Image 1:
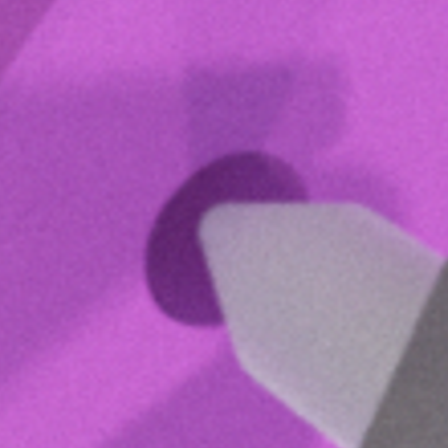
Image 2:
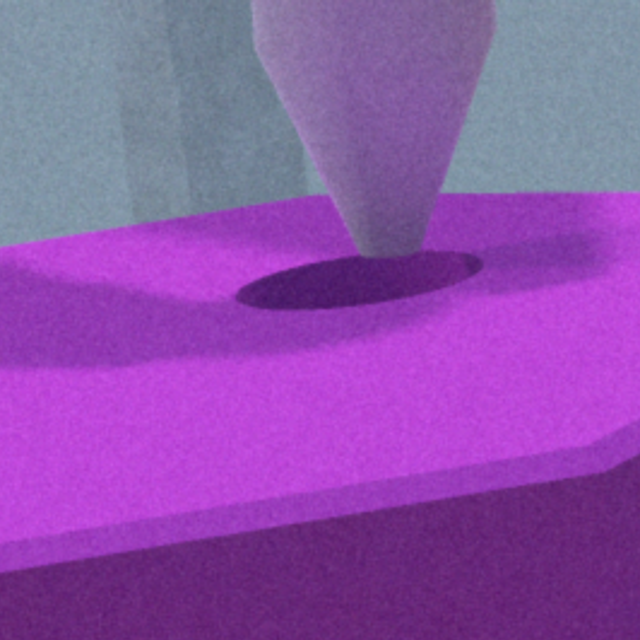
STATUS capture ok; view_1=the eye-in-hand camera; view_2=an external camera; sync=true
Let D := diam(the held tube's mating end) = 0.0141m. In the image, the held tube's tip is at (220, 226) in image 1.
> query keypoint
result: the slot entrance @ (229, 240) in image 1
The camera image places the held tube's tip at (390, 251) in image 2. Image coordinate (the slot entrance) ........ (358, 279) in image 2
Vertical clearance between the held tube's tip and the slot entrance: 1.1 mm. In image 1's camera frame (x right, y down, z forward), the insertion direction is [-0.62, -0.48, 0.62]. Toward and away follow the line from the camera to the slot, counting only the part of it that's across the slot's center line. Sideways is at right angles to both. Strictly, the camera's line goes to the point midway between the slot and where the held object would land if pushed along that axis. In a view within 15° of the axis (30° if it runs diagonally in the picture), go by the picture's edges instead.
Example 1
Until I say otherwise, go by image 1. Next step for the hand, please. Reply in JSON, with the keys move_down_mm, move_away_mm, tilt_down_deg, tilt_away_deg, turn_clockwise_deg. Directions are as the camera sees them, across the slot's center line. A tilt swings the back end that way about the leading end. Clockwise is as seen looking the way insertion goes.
{"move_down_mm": 0.4, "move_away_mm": 2.6, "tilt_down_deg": 2, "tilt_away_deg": 3, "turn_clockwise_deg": 0}
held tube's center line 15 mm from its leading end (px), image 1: (337, 311)
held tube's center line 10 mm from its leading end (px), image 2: (378, 83)
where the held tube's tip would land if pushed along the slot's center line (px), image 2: (392, 269)
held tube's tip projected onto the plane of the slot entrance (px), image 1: (212, 220)
